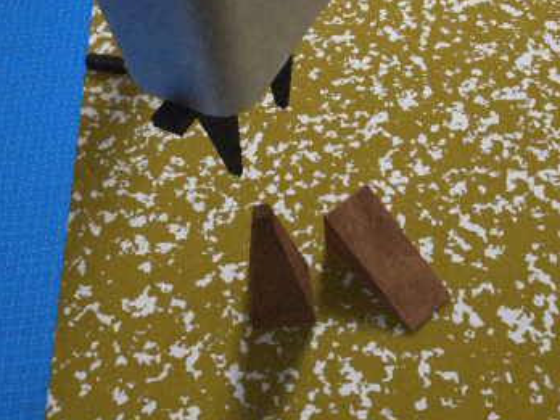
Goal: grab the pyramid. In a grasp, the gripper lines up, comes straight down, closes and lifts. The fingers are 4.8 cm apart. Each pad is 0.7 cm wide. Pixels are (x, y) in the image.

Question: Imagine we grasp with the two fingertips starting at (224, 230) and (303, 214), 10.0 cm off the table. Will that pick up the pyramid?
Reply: Yes.
